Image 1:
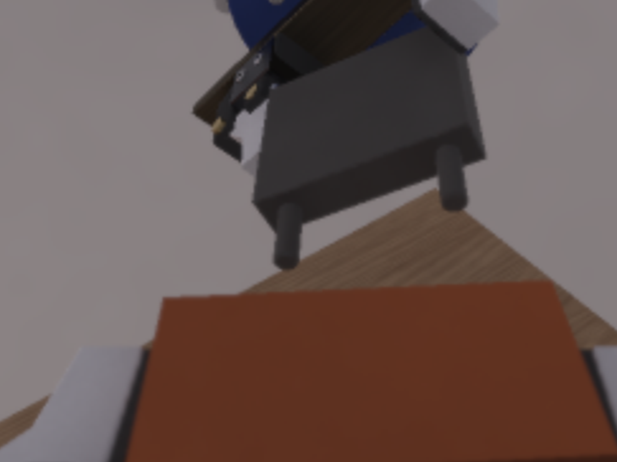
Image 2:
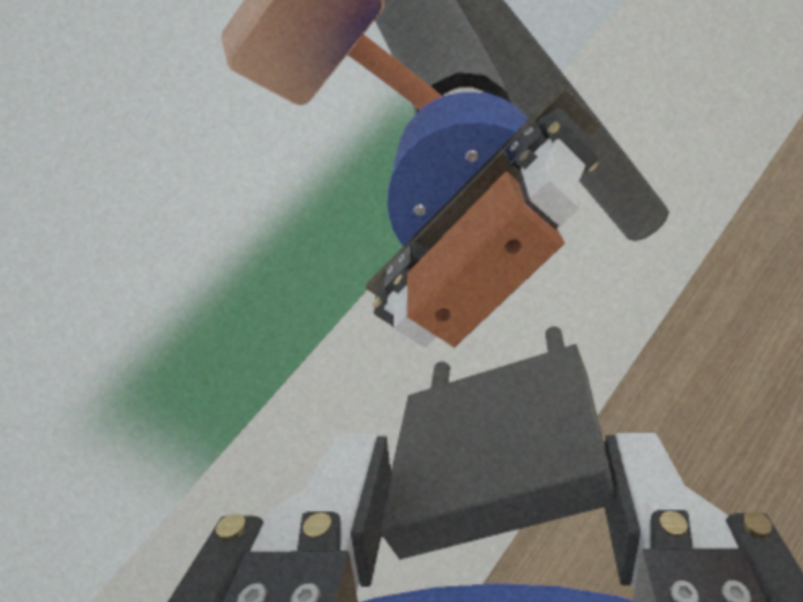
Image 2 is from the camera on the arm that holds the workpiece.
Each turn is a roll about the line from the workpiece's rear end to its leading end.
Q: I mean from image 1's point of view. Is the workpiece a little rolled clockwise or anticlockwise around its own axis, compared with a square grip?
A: Clockwise
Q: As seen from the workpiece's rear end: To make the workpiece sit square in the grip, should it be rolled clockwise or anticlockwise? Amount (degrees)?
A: Clockwise, 20.8 degrees
